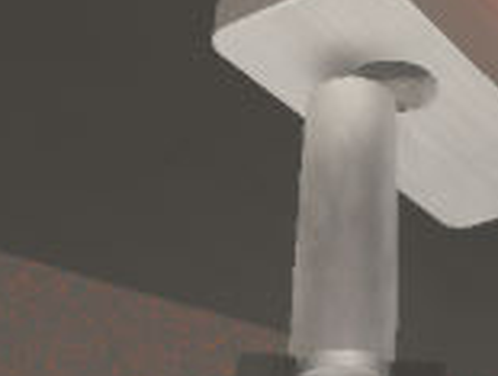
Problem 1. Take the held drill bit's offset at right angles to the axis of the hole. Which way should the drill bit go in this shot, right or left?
It should go right.
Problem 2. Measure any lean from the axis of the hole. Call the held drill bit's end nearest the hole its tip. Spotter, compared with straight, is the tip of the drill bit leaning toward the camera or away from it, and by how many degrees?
Away from the camera, 2°
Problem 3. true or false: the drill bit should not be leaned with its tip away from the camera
true
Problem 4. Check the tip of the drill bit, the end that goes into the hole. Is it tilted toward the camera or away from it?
Away from it
